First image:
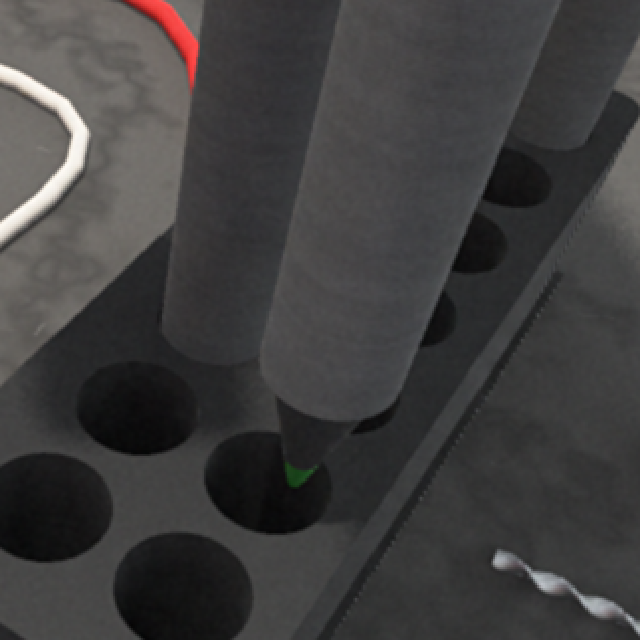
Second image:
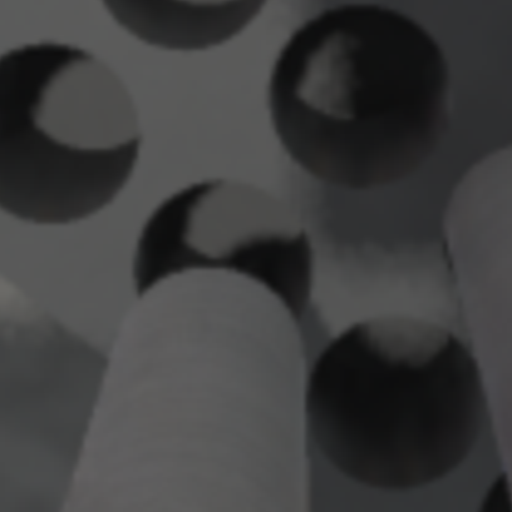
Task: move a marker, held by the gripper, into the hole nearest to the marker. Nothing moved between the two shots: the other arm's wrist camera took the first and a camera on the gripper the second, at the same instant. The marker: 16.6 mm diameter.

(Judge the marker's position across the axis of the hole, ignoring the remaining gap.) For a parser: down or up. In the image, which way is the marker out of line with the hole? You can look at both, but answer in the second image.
down

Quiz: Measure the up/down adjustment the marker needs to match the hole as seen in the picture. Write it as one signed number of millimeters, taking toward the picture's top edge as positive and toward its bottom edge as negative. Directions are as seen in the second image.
+3 mm

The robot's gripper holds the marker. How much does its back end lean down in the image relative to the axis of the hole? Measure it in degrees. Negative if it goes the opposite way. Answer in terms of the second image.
-1

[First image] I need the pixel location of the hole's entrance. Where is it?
(268, 481)

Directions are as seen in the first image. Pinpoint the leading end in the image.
(294, 481)

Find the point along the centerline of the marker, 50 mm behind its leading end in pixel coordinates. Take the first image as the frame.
(399, 151)

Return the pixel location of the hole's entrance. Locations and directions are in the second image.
(223, 269)

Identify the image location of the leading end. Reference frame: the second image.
(217, 304)

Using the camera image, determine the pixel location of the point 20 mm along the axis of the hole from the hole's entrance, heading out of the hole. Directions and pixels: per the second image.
(213, 320)

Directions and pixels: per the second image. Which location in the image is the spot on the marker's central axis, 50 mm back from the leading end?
(195, 455)

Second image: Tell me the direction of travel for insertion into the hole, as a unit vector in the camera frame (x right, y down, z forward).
[0.06, -0.19, 0.98]

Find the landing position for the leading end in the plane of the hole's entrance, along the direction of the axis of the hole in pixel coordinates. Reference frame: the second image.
(217, 303)

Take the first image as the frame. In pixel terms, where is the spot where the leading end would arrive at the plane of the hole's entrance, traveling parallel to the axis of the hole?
(293, 484)
